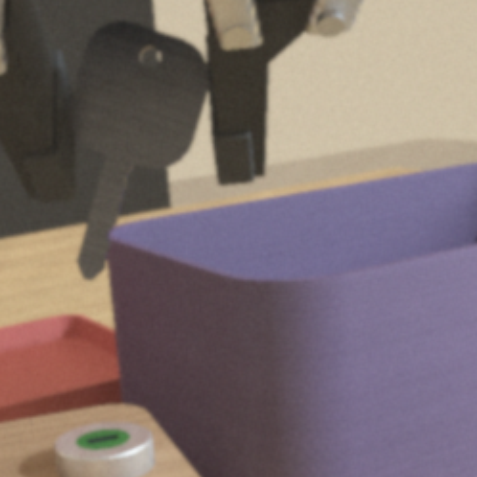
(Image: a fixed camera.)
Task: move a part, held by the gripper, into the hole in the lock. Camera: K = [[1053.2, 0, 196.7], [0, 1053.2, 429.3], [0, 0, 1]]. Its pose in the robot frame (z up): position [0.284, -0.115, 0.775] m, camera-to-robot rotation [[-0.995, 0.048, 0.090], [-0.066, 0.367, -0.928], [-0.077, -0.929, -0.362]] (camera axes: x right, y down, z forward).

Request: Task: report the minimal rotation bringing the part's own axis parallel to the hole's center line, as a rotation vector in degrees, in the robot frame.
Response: [-9, 21, 0]
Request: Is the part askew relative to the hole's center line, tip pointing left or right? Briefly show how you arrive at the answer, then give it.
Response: Tip at (87, 279)
50 mm back along its center line: (156, 38)
If it were straight, that would be at (58, 25)
The difference has a component of 97.1 px right
At about 5.09 px/mm, that's 97.1 / 5.09 = 19.1 mm
Its upper end leans asin(19.1 / 50) = 22° that way, so its tip points left
Final answer: Left
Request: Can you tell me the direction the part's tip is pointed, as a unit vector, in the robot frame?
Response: [0.36, 0.15, -0.92]
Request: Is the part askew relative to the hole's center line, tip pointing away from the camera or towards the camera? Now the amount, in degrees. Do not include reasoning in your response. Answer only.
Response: 5° towards
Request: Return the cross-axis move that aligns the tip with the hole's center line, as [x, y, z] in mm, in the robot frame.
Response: [1.0, -1.1, 0.0]
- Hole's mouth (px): (102, 439)
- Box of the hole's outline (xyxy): [86, 434, 119, 444]
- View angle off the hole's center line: 69°
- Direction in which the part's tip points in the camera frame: [-0.30, 0.93, 0.23]
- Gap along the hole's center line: 36.8 mm
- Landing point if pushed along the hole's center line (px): (106, 440)
